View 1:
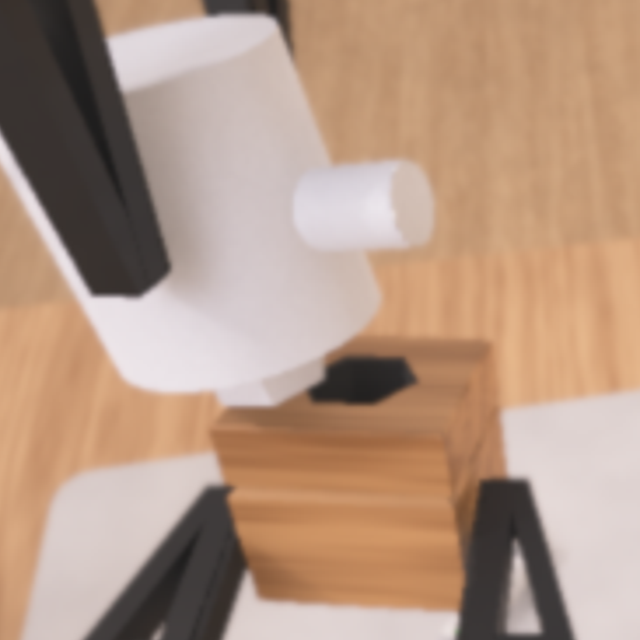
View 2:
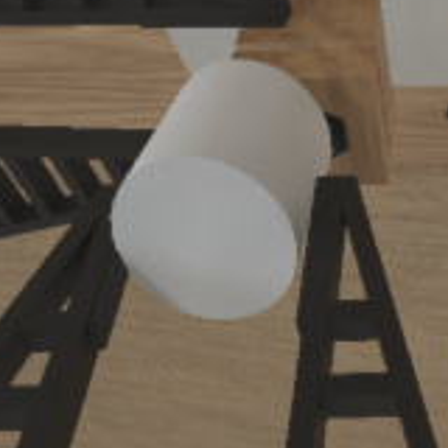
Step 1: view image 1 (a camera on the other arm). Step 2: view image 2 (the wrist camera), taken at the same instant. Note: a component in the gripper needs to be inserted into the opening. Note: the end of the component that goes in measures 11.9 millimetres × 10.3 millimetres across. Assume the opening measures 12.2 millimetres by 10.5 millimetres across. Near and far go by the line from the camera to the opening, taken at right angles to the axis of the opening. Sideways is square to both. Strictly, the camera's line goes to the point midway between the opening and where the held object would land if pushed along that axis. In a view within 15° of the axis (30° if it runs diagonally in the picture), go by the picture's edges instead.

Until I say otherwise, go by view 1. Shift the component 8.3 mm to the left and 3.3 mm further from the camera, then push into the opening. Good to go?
No. That move goes the wrong way. Swing the component's rear end 11° to the right, pivoting on its tip. Twist it 10° anticlockwise, as seen from its rear end. Move the component 8.3 mm to the right and 3.3 mm further from the camera. Then push it straight in.
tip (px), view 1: (275, 379)
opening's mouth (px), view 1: (359, 379)
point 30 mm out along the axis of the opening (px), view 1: (302, 84)
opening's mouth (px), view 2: (312, 135)
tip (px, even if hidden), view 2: (262, 120)
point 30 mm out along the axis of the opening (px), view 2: (291, 276)
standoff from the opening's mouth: 3.0 mm
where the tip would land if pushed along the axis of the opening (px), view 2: (264, 107)
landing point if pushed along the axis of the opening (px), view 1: (281, 405)
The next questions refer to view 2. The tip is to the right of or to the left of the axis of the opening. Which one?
left
